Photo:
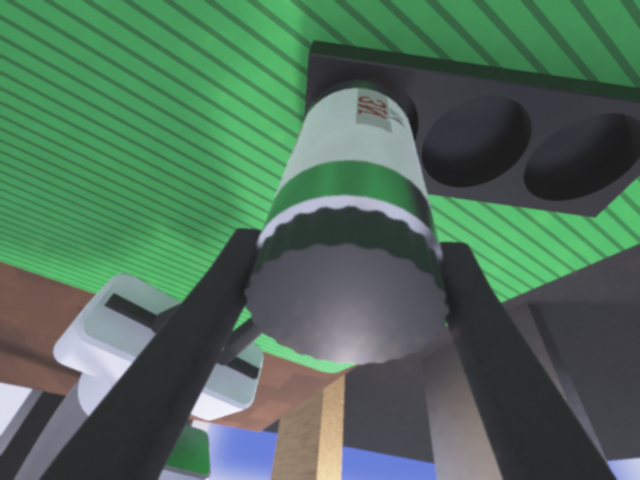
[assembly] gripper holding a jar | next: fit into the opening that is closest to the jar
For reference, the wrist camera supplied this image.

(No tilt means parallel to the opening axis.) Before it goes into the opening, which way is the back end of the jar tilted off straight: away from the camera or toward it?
The back end is tilted 4.8° toward the camera.
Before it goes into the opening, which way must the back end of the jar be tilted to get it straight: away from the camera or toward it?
The back end must be tilted 4.8° away from the camera.
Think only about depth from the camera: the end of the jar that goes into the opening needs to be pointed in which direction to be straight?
Toward the camera
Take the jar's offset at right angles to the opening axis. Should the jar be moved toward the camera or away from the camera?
away from the camera
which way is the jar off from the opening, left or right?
left
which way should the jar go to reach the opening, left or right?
right
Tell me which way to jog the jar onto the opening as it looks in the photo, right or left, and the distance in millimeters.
Right, 5.3 millimeters
